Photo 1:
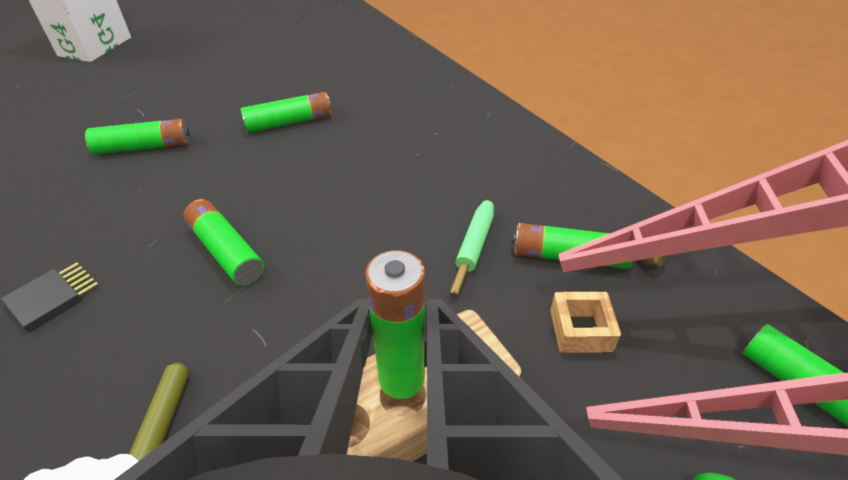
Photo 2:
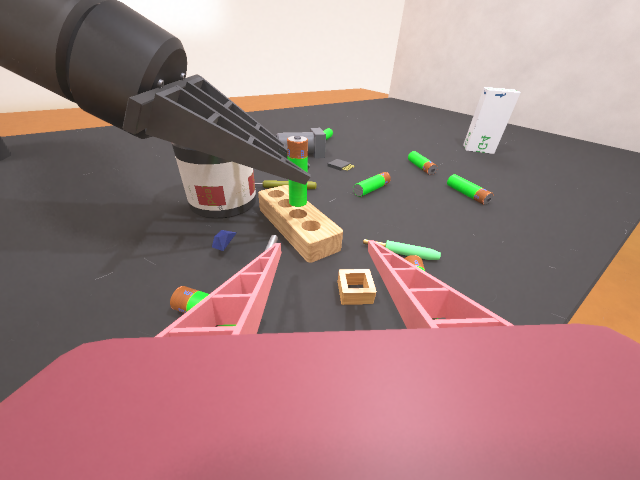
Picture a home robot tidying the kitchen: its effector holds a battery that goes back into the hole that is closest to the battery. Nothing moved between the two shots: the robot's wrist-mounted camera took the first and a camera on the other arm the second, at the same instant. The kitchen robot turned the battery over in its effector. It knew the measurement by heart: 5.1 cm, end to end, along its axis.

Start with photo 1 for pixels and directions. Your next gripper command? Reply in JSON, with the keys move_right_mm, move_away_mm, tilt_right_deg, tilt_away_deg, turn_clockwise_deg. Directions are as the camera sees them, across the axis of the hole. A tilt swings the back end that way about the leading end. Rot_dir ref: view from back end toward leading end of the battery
{"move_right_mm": 0.0, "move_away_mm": 0.0, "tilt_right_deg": 0, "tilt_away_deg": 0, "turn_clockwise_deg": 0}
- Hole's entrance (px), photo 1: [402, 394]
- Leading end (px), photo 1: [401, 378]
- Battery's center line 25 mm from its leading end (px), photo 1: [398, 330]
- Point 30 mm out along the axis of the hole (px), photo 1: [399, 341]
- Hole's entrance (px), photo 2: [298, 213]
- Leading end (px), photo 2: [298, 202]
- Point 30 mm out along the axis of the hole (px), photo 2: [297, 179]
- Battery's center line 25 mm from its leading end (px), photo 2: [297, 173]
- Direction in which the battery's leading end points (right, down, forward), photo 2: [-0.04, 0.80, 0.60]
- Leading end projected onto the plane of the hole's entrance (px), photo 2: [298, 213]
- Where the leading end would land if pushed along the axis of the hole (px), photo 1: [402, 394]

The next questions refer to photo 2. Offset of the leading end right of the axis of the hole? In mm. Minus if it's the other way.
0.0

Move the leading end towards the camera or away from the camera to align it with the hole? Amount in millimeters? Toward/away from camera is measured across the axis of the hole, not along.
0.0 mm
